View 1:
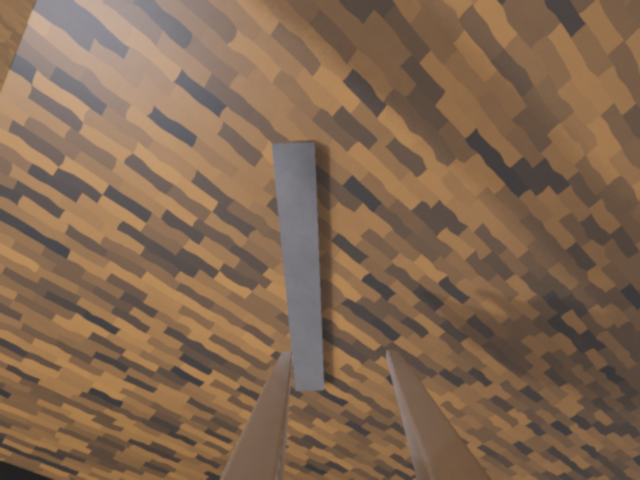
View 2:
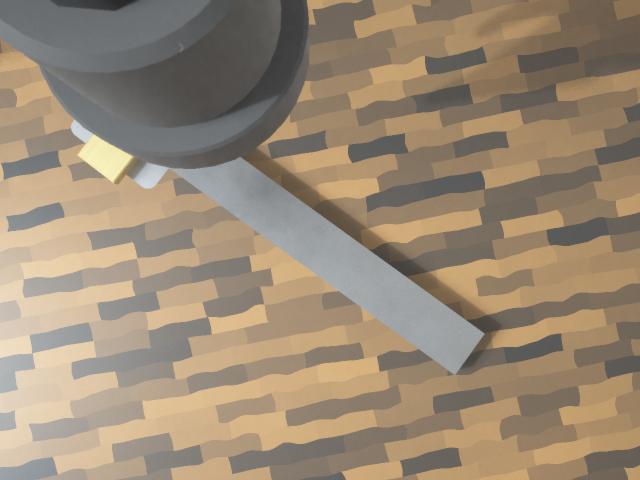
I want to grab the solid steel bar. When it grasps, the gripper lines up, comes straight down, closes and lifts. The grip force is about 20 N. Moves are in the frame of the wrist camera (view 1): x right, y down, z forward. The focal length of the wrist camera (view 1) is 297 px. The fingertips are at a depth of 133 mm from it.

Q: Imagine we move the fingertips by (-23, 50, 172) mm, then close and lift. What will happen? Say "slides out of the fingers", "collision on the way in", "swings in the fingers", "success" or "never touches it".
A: swings in the fingers

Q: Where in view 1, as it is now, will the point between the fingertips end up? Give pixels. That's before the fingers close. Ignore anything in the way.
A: (305, 338)

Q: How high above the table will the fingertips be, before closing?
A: 9 mm
